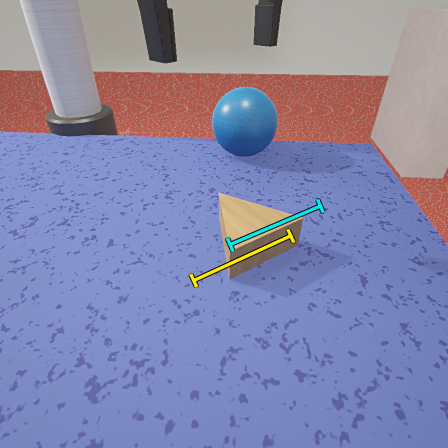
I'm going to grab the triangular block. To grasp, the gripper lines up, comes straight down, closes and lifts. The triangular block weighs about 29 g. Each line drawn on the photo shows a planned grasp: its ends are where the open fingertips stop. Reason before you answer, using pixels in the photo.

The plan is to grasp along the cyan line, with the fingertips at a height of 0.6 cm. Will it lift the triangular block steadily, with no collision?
Open fingertips: [230, 244] and [320, 206]
Way in: a finger hits the triangular block at [234, 230].
Answer: No
